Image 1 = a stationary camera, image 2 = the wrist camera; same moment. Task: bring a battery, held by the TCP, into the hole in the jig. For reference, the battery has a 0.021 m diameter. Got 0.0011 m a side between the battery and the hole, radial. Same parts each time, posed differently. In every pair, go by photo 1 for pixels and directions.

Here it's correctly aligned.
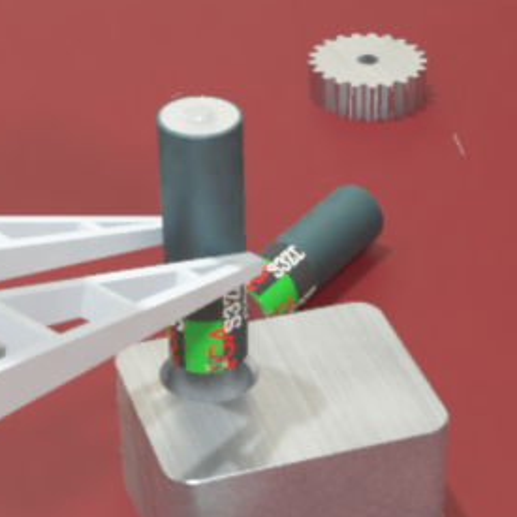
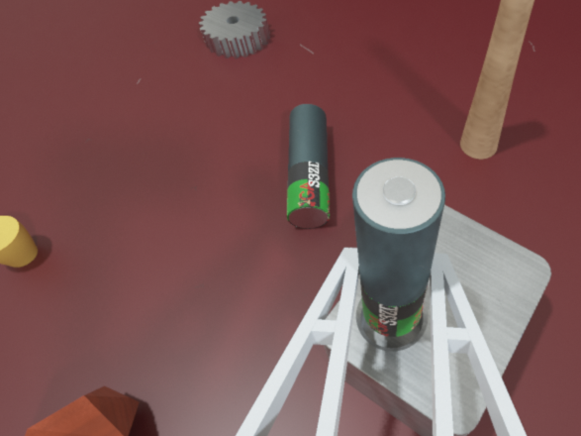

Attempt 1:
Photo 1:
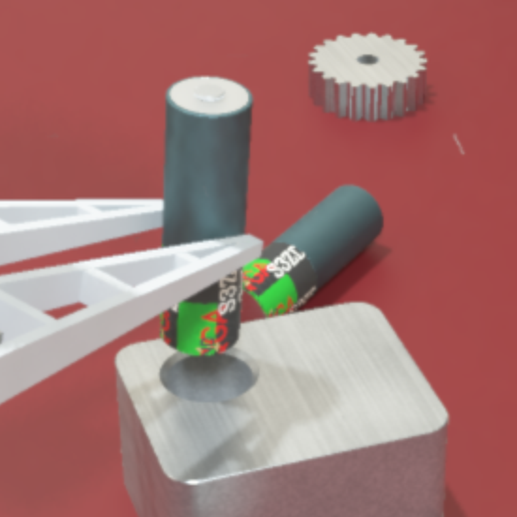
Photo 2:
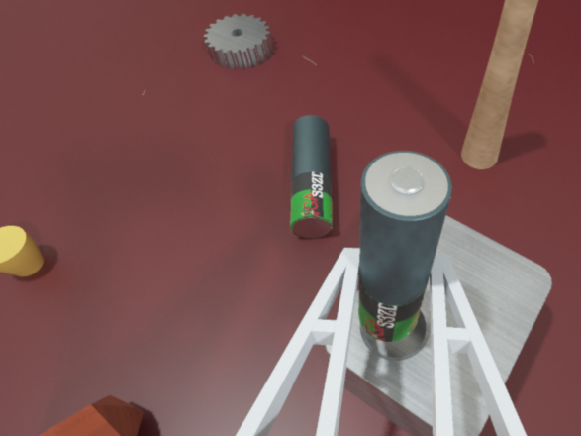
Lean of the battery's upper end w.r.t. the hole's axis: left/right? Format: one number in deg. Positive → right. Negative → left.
4

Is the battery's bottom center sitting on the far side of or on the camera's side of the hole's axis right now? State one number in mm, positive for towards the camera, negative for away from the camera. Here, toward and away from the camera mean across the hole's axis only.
-2

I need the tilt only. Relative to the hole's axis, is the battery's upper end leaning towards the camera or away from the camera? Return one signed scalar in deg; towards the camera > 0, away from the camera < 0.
0
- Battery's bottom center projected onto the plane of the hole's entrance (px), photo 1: [201, 369]
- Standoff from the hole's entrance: 12 mm

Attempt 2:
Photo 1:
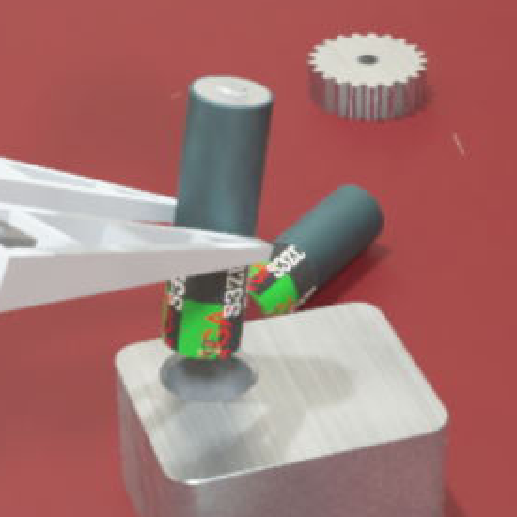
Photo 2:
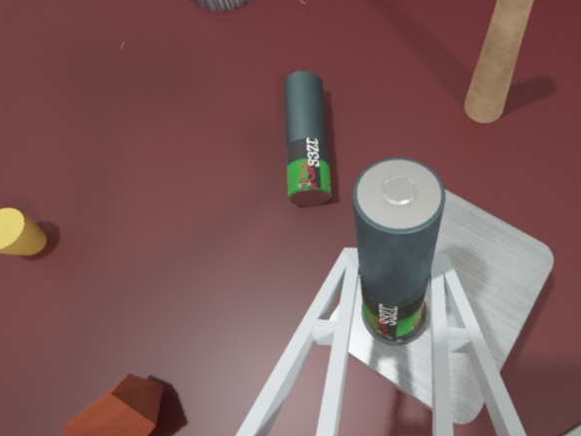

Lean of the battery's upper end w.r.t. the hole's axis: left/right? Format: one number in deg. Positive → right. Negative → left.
8

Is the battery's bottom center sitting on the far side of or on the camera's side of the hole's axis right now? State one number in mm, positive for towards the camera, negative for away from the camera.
0

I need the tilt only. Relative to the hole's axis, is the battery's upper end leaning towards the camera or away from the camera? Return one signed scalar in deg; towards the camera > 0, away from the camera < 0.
-7
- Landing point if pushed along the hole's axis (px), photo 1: [202, 373]
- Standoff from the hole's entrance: 11 mm

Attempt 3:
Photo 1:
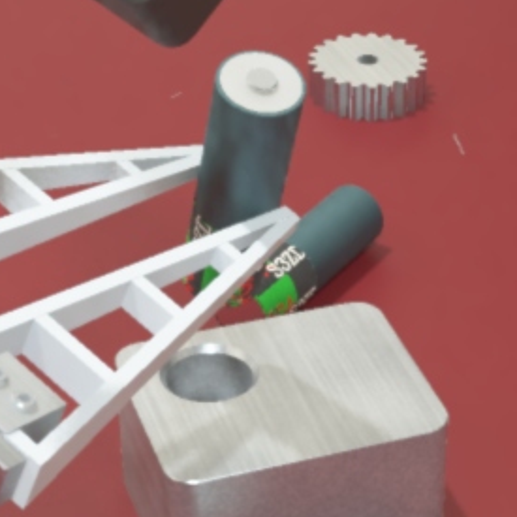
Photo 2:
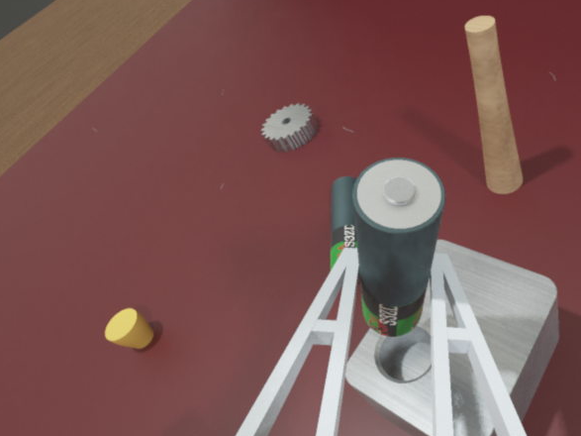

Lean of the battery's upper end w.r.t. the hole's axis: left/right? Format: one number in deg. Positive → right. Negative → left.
8

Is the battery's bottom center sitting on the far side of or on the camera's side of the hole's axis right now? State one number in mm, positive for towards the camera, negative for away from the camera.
1

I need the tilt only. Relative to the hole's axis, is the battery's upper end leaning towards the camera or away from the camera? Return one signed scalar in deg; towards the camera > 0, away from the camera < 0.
17
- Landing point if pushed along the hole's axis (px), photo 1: [225, 374]
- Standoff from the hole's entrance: 31 mm
